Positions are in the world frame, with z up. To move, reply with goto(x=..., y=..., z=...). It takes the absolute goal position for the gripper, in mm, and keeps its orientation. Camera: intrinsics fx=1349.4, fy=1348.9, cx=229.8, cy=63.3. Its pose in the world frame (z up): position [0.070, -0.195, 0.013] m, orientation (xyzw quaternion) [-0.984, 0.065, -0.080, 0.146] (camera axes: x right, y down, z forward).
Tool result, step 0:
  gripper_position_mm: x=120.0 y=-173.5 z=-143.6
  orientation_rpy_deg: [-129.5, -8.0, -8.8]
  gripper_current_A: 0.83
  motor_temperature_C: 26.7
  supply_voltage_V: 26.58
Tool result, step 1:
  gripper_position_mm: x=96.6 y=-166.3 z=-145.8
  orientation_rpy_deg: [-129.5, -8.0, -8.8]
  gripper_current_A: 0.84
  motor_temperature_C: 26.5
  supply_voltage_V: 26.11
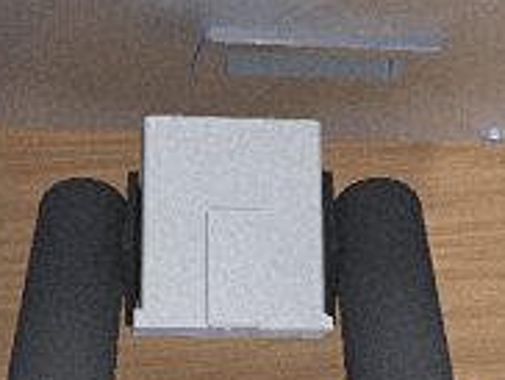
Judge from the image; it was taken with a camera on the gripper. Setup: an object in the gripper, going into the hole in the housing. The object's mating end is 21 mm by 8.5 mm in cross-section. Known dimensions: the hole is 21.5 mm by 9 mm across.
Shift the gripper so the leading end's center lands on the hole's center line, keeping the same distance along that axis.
goto(x=105.7, y=-167.7, z=-139.5)
